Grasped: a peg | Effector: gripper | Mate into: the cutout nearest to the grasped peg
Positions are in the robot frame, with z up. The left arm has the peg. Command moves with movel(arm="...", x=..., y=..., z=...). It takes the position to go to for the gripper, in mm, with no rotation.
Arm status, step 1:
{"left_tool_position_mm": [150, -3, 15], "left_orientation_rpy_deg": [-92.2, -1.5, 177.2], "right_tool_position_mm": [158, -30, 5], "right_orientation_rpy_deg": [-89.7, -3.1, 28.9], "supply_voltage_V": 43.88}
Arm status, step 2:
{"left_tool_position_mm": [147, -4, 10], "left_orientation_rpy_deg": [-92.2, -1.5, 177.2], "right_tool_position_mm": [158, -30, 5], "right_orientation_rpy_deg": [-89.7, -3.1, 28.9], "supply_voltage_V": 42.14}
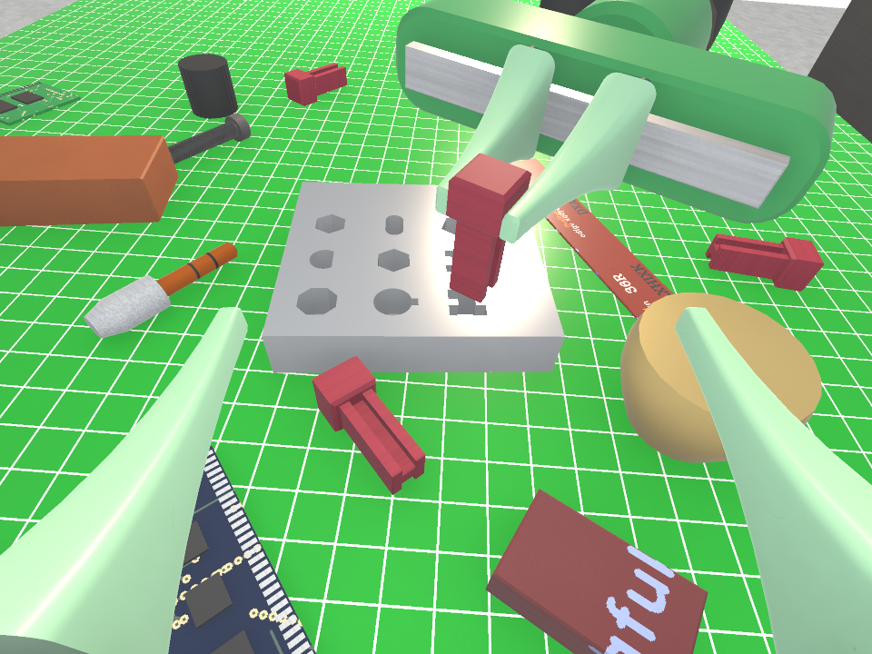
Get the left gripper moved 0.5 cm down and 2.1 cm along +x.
movel(arm="left", x=168, y=-4, z=5)
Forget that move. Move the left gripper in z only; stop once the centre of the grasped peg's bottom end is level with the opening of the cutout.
movel(arm="left", x=147, y=-4, z=-2)
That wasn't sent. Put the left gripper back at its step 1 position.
movel(arm="left", x=150, y=-3, z=15)
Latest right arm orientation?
[-89.7, -3.1, 28.9]
